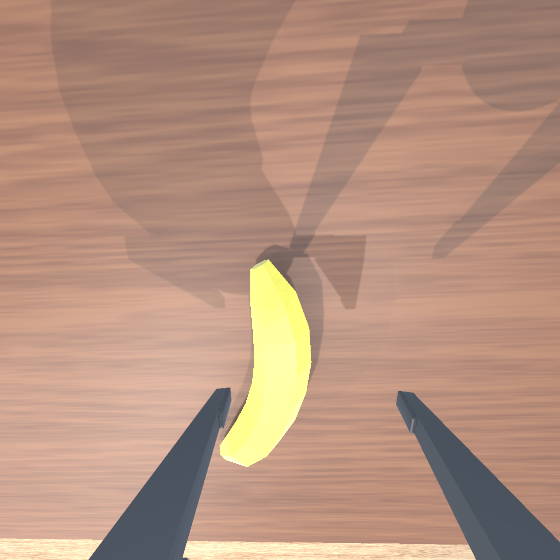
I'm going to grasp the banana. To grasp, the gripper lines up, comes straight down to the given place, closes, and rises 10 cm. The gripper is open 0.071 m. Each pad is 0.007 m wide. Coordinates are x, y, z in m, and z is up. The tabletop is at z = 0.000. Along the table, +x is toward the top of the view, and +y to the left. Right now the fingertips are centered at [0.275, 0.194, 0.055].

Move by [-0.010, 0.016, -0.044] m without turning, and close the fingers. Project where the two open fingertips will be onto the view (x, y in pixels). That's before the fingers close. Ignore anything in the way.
[220, 354] and [338, 356]

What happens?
It's held firmly, and lifts cleanly.

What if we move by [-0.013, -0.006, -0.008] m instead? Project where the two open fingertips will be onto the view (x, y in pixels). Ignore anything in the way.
[249, 403] and [399, 406]

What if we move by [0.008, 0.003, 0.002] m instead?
[221, 381] and [393, 384]
